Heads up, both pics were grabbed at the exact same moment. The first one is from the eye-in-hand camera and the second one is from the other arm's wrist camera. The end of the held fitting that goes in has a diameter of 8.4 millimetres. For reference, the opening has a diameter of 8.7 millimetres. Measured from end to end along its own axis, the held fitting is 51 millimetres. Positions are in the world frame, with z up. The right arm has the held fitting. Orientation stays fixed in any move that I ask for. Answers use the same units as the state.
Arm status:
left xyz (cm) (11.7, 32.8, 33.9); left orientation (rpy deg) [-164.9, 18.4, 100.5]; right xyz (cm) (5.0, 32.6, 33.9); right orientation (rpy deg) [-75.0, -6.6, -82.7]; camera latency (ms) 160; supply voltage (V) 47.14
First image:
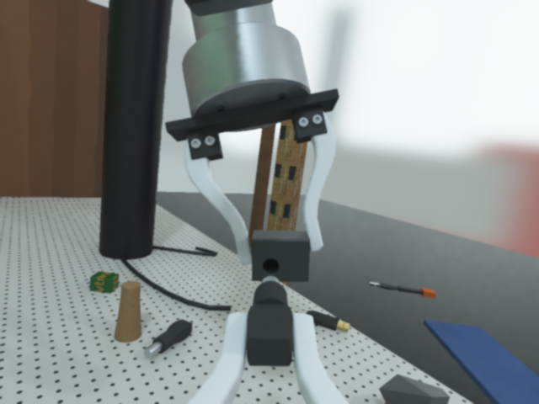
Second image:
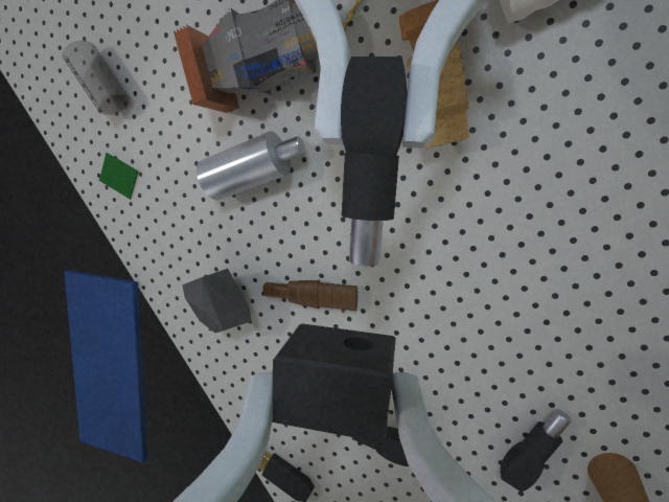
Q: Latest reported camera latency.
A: 160 ms

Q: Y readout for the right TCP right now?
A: 32.6 cm
